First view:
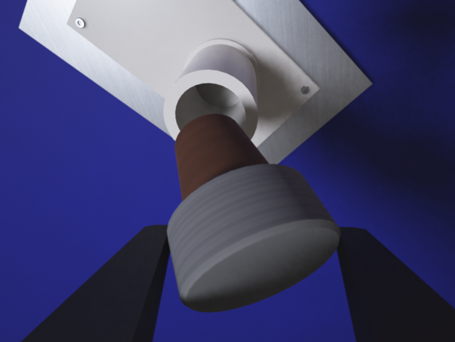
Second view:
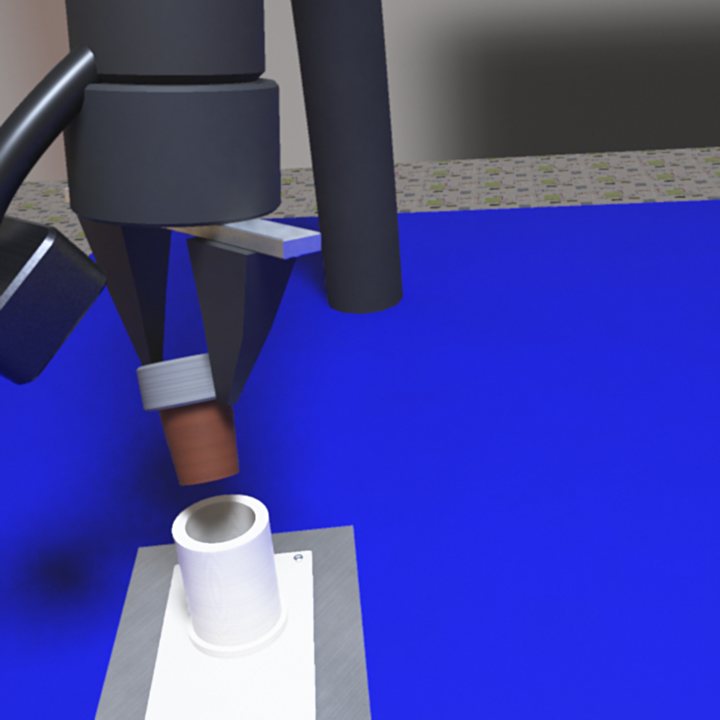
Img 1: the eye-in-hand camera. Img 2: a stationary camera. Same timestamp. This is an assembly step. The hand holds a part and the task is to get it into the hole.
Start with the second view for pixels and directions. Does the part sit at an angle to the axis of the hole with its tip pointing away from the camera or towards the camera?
Towards
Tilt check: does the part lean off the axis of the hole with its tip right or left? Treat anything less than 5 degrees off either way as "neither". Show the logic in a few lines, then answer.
Tip at (209, 478)
30 mm back along its center line: (193, 397)
If it were straight, that would be at (196, 405)
The difference has a component of 1.5 px left
At about 2.85 px/mm, that's 1.5 / 2.85 = 0.5 mm
Its rear end leans asin(0.5 / 30) = 1° that way, so its tip points right
Answer: neither
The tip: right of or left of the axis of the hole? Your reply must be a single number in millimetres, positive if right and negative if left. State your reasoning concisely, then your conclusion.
Tip at (209, 478), hole at (220, 521)
Gap along the axis ≈ 18.5 mm
Pushed straight in, it lands at (217, 520)
Its miss has a component of 2.8 px left
Scale that way ≈ 2.74 px/mm
Offset = 2.8 / 2.74 = 1.0 mm
Answer: -1.0
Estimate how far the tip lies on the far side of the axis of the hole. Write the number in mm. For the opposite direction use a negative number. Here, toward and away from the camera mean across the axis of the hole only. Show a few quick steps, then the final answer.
The second view: tip at (209, 478), hole at (220, 521)
The first view: tip at (209, 143), hole at (210, 118)
Let g be the gap along the axis, d the offset away from the second view's camera, and s the offset to the right in the second view
s ≈ -1.0 mm
In the second view it looks 16.2 mm out along the axis: 0.83 g + 0.56 d = 16.2
In the first view it looks 1.8 mm across the axis (right is positive): 0.98 d - 0.22 s = 1.8
Solving: g = 18.4 mm, d = 1.6 mm
Answer: 1.6
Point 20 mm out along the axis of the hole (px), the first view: (202, 145)
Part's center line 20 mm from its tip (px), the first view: (229, 190)
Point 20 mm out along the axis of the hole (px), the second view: (212, 476)
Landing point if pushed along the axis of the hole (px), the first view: (215, 118)
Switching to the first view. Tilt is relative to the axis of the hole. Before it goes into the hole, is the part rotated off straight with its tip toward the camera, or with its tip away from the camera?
It's rotated with its tip toward the camera.
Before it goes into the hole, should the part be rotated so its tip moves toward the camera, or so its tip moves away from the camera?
It should be rotated so its tip moves away from the camera.
